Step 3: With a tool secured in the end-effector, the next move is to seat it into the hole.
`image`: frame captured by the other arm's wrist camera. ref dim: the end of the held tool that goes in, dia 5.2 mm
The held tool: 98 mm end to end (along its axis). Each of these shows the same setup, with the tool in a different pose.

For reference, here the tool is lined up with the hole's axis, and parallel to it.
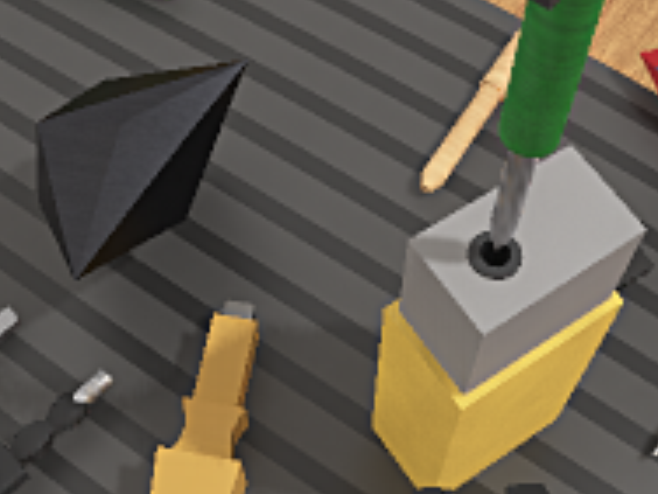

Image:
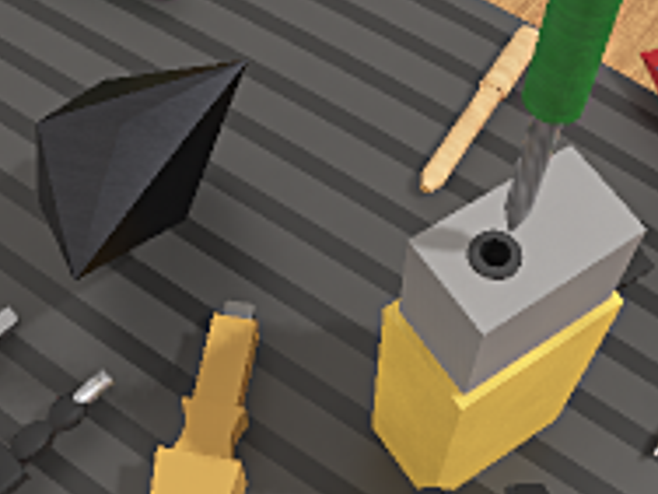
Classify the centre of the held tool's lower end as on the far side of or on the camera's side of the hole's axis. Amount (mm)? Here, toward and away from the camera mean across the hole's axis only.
2.3 mm to the far side
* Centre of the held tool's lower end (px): (510, 230)
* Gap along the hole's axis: 5.6 mm

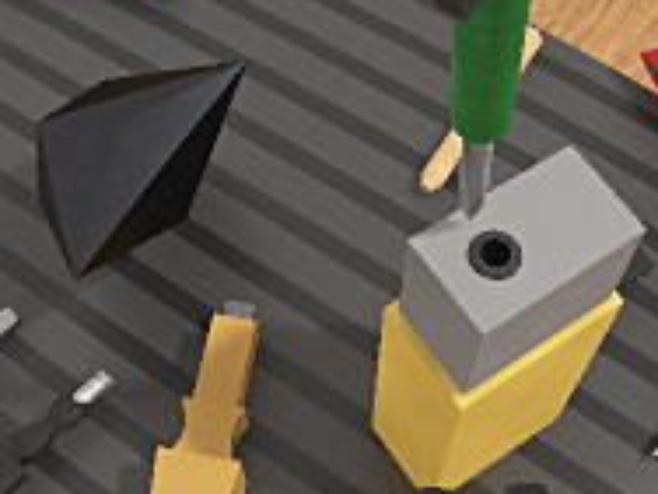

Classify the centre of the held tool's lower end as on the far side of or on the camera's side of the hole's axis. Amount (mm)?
5.2 mm to the far side
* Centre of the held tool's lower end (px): (469, 218)
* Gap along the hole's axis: 1.4 mm

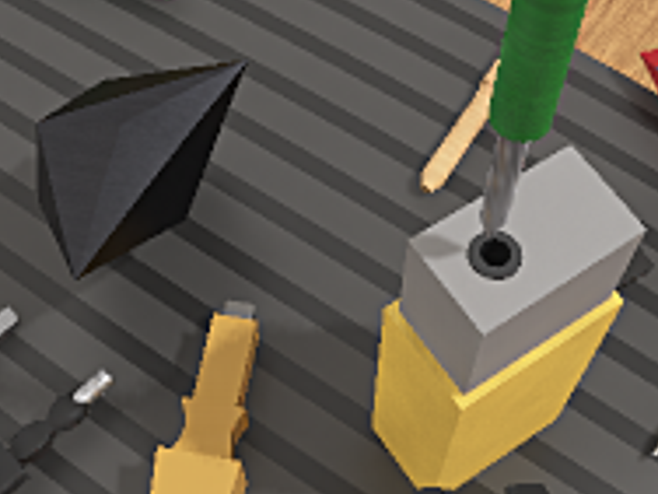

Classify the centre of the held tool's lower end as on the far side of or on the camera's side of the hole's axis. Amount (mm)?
0.2 mm to the far side
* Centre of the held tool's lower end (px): (487, 237)
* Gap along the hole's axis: 4.6 mm

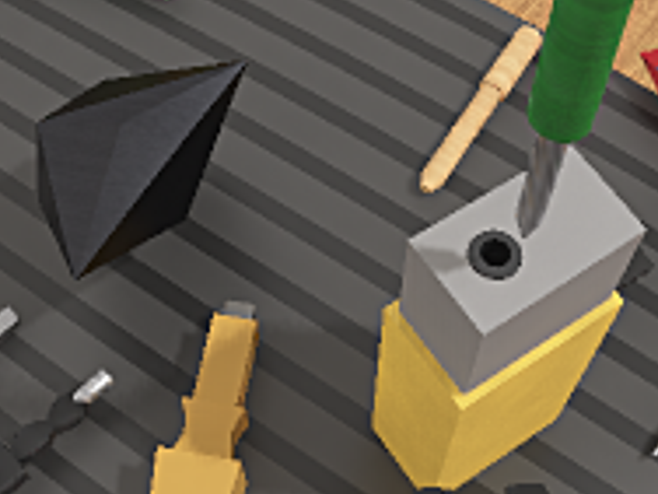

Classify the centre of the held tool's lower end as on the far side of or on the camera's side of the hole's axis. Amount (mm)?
1.2 mm to the camera's side
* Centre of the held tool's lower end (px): (523, 237)
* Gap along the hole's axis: 10.6 mm

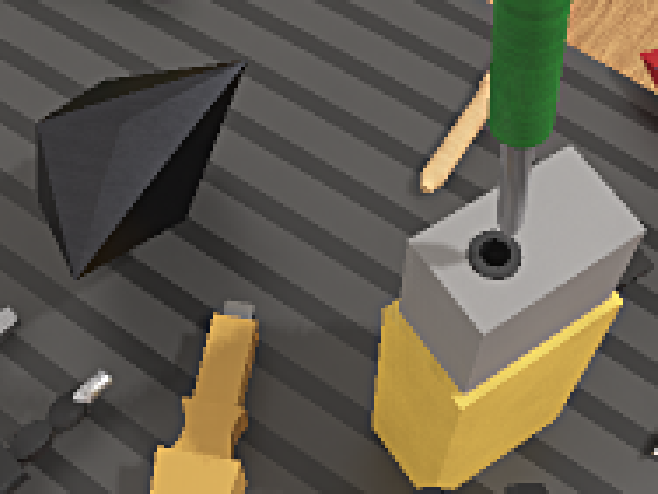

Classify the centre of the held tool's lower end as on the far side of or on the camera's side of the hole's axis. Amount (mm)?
0.6 mm to the camera's side
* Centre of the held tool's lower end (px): (508, 239)
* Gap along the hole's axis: 7.2 mm

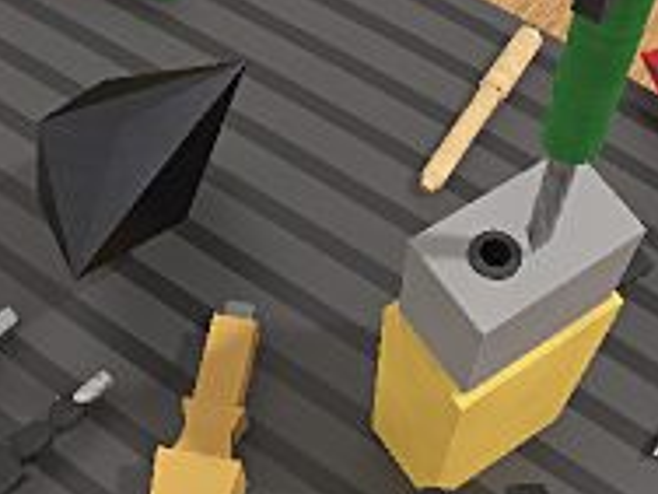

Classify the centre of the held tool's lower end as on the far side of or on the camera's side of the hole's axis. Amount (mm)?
3.0 mm to the far side
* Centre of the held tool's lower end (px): (533, 250)
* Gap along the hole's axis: 0.2 mm
